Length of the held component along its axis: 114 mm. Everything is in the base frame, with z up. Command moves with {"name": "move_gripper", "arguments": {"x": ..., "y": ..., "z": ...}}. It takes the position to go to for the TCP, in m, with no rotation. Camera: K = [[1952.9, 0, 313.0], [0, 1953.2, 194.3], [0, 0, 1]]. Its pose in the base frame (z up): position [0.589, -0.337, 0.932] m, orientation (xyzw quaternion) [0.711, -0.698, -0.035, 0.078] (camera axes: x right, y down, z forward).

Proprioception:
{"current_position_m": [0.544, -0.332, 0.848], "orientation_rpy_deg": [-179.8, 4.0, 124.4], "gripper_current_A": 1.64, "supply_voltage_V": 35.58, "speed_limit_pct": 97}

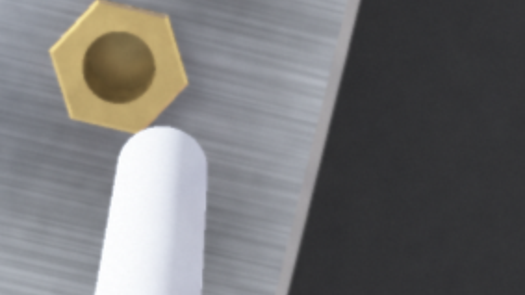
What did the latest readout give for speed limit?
97%
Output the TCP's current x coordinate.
0.544
